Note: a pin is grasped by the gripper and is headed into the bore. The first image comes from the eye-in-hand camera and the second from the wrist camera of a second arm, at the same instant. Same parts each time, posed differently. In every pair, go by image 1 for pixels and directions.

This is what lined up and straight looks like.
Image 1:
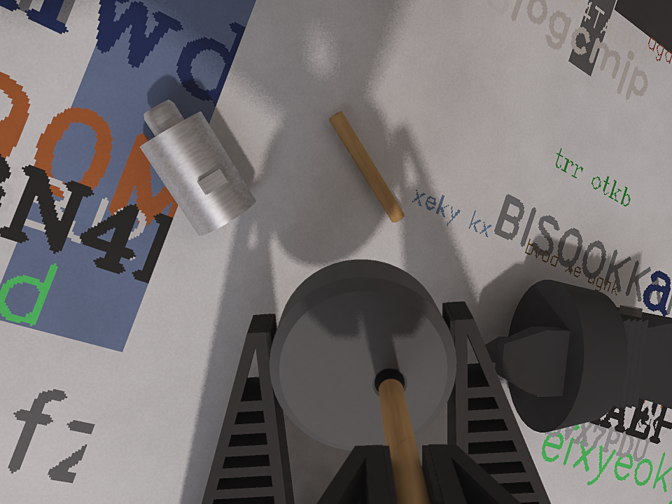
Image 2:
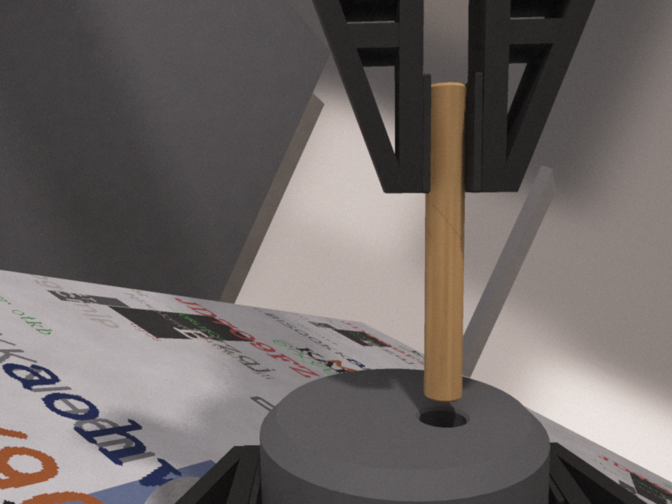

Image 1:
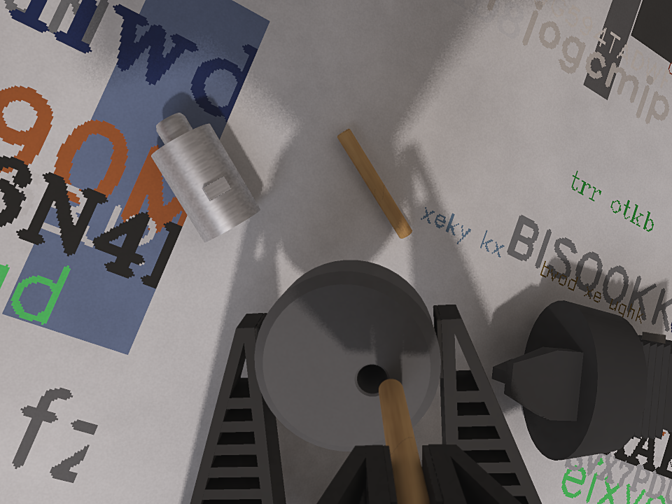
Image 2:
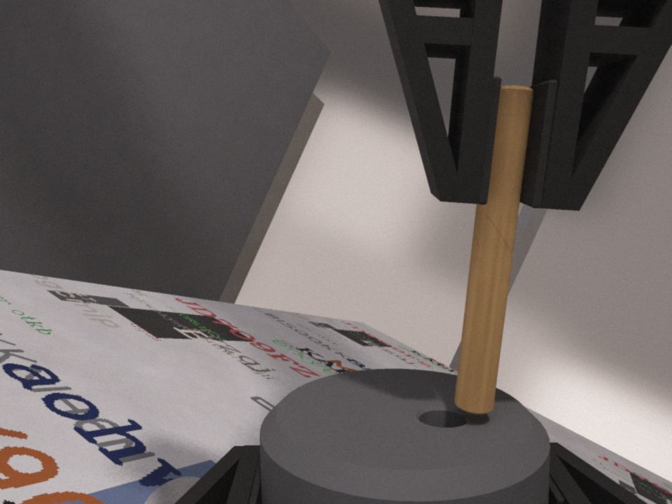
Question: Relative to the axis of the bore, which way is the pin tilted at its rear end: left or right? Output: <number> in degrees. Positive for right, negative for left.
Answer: 4.6

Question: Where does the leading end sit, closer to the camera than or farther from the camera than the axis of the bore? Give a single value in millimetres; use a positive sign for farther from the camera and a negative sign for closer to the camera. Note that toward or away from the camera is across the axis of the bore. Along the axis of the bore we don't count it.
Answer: 1

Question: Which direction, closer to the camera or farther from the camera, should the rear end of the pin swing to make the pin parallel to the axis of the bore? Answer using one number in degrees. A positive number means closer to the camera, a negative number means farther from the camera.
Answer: 4.6

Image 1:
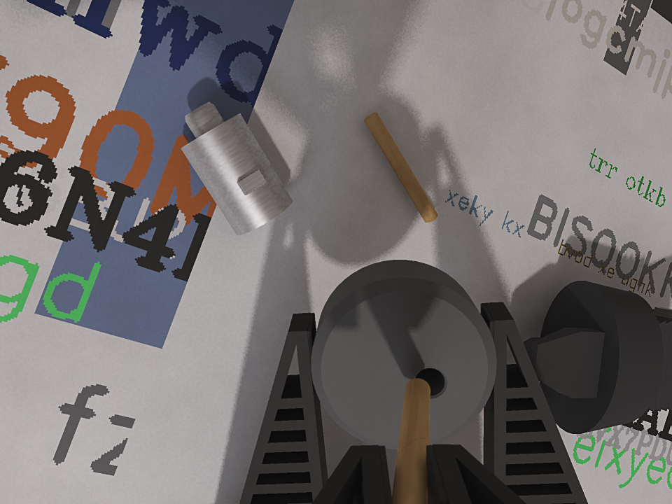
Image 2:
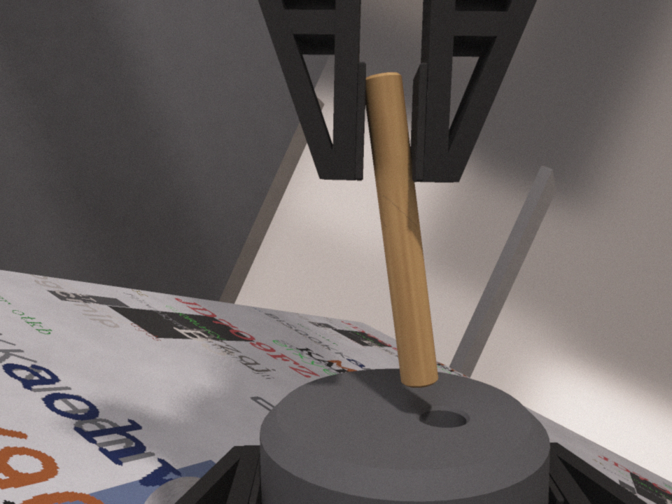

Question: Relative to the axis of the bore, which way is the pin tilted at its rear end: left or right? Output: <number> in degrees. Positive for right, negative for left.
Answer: -7.1

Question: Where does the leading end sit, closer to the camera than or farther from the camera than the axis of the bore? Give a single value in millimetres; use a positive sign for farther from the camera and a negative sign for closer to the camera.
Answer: -2

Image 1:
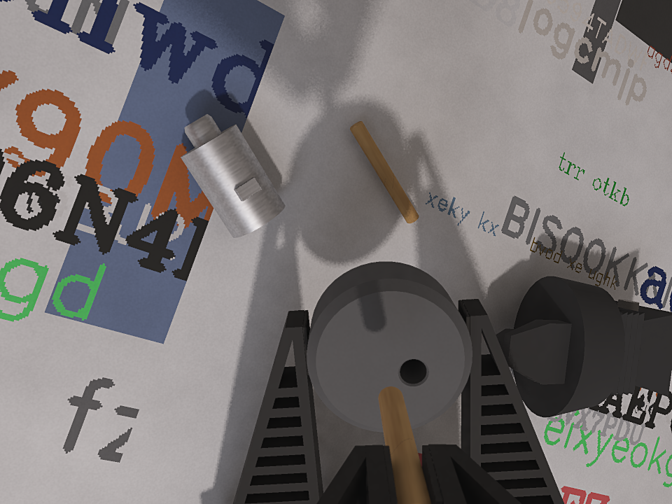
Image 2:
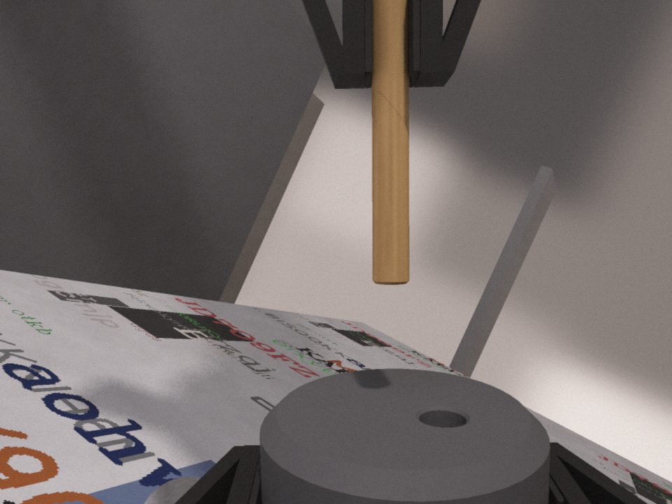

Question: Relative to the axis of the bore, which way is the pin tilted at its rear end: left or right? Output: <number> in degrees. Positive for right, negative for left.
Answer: 1.0

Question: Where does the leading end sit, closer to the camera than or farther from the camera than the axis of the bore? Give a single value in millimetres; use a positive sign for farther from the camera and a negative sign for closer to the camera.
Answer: -5

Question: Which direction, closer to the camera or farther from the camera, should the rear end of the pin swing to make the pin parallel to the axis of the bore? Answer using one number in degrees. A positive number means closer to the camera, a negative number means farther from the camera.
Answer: -4.6

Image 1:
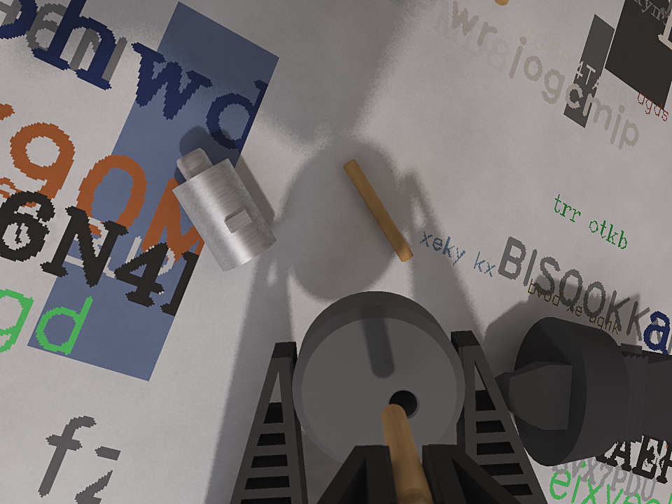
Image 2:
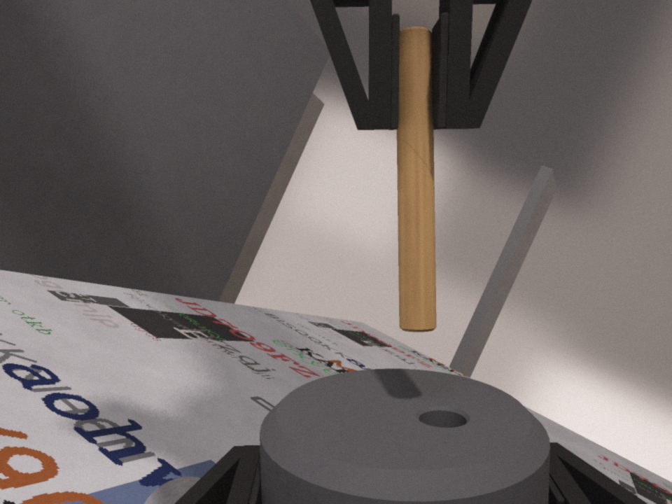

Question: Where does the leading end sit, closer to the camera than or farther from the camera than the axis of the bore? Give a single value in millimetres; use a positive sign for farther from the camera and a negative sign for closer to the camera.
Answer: -3

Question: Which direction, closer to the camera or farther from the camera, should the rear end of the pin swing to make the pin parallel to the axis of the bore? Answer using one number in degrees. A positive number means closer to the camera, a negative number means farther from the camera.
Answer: -6.7

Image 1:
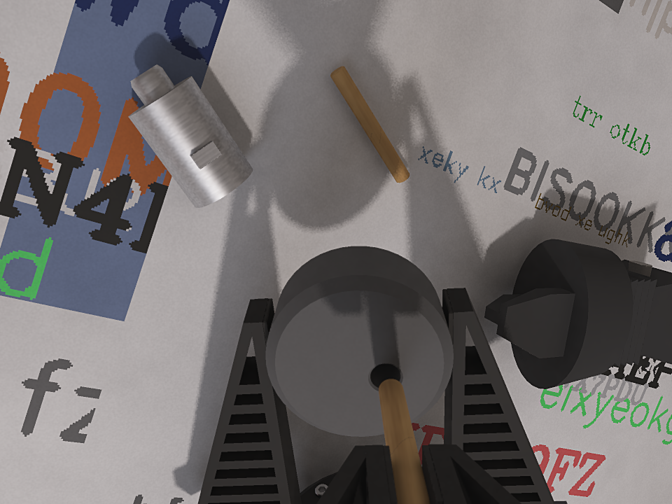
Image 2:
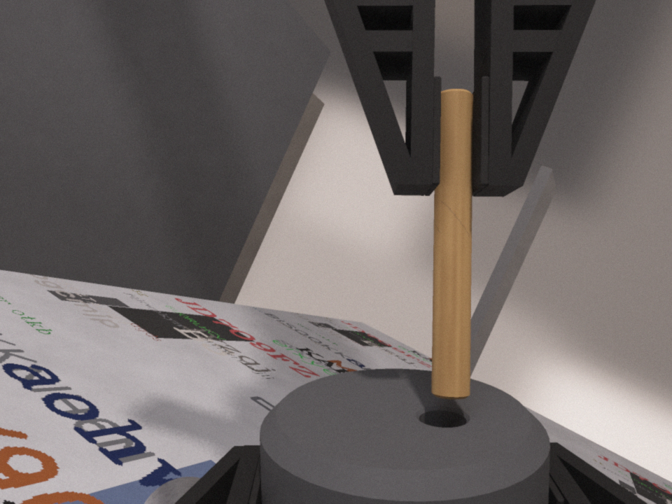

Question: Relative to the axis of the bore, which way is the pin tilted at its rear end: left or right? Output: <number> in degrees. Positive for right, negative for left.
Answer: 2.2

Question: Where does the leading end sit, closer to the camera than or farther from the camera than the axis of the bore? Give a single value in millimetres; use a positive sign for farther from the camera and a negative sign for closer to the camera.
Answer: 1

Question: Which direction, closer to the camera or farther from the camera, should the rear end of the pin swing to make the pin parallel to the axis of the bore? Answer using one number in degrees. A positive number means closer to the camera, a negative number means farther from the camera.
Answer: -9.1
